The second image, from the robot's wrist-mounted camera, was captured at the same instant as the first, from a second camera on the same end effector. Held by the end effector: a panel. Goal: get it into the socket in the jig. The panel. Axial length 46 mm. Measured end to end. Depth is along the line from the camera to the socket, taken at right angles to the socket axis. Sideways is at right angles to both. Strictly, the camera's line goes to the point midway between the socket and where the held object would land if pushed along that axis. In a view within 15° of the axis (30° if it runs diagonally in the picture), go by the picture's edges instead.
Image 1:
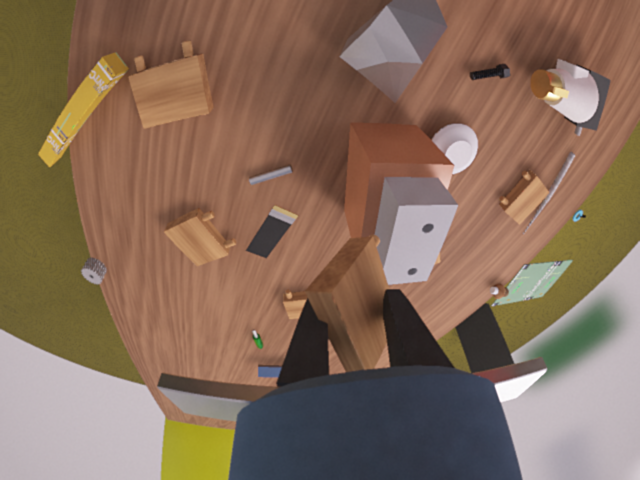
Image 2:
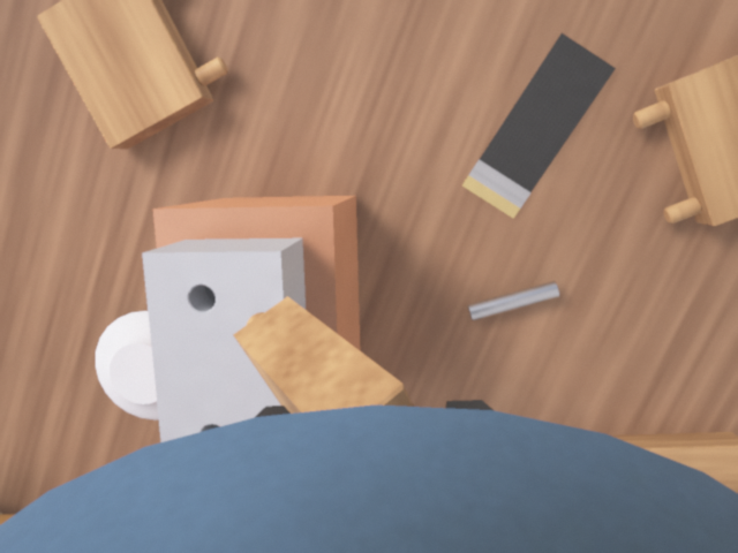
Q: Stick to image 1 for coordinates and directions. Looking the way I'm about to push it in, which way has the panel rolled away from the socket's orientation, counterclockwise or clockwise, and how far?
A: Counterclockwise, 27°.

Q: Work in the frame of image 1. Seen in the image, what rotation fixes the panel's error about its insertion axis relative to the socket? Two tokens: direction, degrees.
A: clockwise 27

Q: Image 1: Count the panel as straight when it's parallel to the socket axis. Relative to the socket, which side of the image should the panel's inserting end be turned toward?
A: Left

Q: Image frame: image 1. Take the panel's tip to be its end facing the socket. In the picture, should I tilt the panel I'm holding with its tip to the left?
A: Yes

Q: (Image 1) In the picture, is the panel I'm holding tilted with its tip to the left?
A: No

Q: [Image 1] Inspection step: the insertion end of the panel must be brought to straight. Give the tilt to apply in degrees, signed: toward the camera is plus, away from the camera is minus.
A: 24°

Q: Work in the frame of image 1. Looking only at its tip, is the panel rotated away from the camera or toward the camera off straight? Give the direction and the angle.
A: Away from the camera, 24°

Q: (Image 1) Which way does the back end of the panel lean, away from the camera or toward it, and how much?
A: Toward the camera, 24 degrees.

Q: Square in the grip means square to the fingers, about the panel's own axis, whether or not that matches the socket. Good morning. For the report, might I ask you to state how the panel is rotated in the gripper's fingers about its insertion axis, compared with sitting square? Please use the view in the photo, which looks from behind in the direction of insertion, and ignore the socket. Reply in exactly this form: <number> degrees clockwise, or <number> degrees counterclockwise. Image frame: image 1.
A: 24 degrees counterclockwise

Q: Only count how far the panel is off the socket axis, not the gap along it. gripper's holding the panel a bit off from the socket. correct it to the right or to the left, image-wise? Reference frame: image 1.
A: to the right

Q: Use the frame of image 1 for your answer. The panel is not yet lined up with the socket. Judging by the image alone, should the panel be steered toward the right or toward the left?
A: Toward the right

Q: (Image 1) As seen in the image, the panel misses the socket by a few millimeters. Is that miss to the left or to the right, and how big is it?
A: To the left, 19.5 mm
